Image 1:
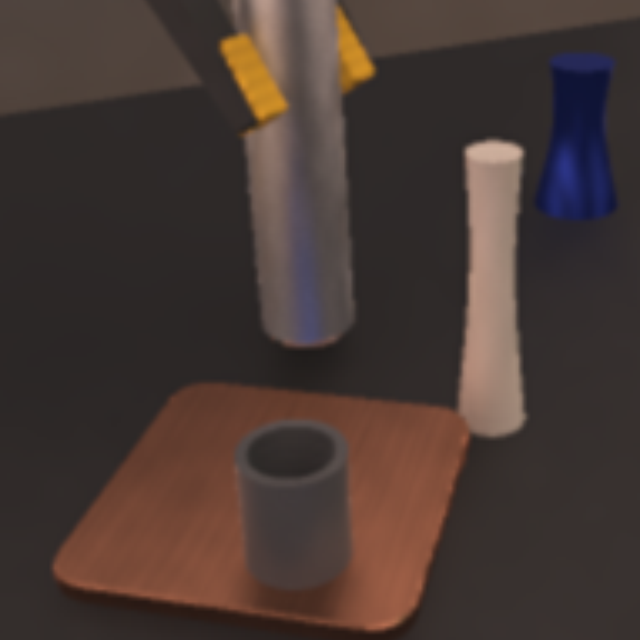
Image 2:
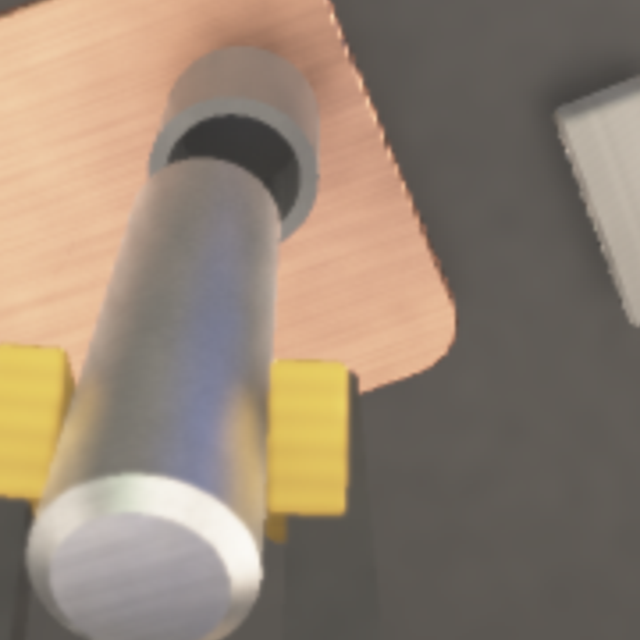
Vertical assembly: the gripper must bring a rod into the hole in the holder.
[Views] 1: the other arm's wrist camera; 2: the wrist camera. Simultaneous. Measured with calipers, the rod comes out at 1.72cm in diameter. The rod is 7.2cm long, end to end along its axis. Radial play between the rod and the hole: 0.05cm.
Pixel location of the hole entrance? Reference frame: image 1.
(291, 451)

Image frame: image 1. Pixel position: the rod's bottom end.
(308, 329)

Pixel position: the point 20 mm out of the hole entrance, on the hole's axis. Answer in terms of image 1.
(285, 366)

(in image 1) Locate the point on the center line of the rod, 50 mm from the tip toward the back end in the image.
(290, 76)

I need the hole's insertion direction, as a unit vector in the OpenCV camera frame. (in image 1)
[0.02, 0.91, 0.42]

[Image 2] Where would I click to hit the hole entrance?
(232, 177)

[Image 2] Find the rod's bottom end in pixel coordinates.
(205, 220)

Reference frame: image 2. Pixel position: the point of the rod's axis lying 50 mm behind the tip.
(166, 437)

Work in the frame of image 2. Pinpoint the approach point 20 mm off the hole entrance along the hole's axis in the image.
(223, 233)

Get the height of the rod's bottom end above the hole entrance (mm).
29 mm

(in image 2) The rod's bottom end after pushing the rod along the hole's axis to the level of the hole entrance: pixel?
(221, 140)

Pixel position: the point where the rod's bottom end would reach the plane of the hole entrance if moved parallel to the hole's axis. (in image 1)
(316, 456)

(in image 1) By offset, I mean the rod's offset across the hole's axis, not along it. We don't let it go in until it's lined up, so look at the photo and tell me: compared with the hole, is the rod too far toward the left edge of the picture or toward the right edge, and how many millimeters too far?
Toward the right edge, 5 mm

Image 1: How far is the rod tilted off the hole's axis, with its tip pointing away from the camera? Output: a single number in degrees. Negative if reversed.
0

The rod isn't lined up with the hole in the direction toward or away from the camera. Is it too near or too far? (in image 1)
Too near

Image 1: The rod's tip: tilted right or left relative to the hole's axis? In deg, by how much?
Right, 1°

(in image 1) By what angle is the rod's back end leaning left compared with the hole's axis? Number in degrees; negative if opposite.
1
